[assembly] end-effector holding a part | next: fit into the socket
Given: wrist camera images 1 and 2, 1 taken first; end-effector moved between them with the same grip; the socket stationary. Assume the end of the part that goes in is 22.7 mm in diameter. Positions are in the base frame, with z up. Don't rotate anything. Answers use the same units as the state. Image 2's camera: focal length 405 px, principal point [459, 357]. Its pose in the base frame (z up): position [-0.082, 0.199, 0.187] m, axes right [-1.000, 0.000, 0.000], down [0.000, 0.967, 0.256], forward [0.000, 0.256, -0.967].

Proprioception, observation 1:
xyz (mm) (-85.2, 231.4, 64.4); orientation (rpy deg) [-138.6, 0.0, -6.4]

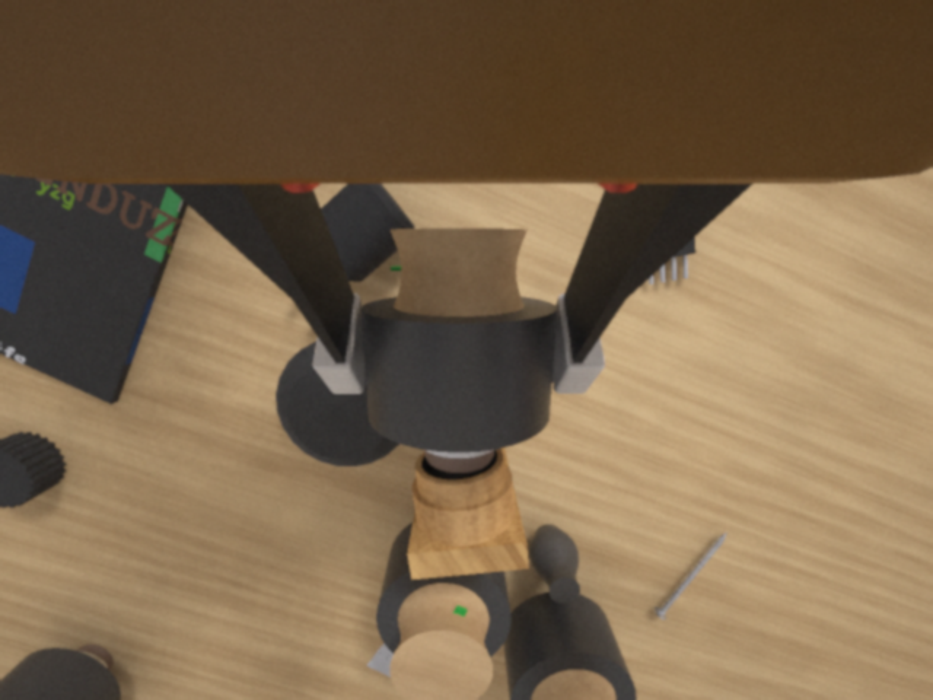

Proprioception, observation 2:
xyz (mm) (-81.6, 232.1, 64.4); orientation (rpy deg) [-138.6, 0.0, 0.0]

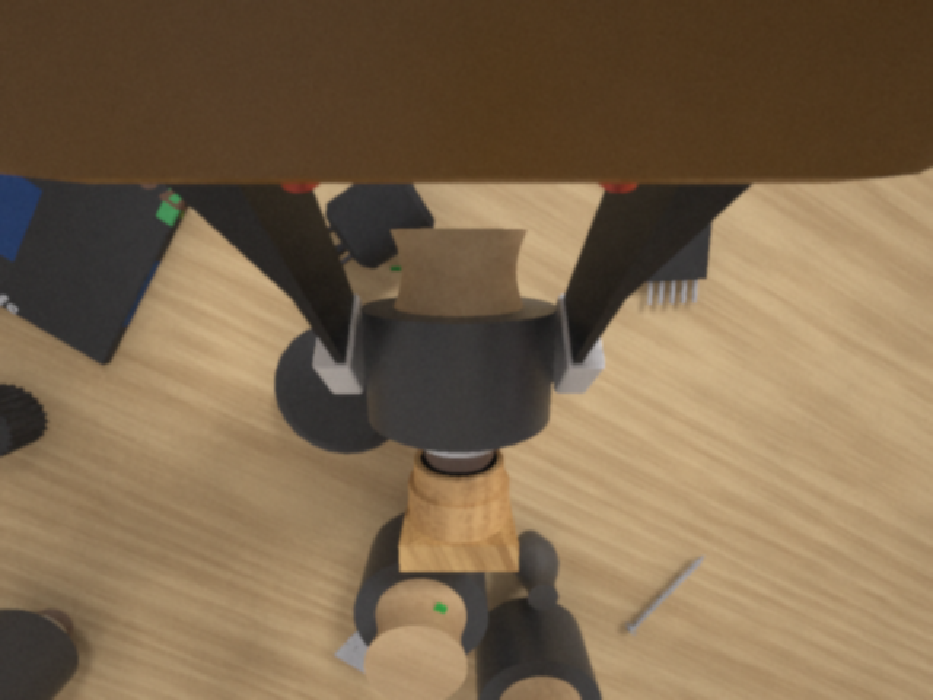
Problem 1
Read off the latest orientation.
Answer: [-138.6, 0.0, 0.0]
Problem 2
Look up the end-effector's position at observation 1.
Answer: (-85.2, 231.4, 64.4)
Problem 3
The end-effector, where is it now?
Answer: (-81.6, 232.1, 64.4)
